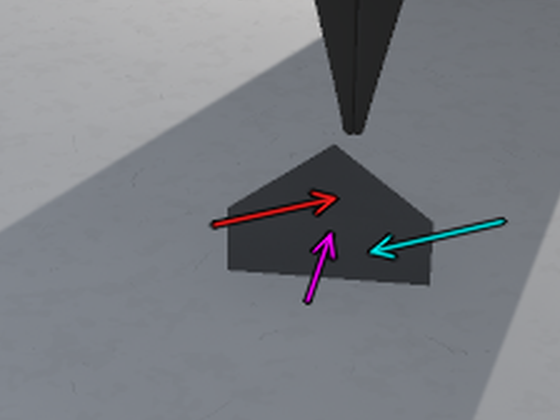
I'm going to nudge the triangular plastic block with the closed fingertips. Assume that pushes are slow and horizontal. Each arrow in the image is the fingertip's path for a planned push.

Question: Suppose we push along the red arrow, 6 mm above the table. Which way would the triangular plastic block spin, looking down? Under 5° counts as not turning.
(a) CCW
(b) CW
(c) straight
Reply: b
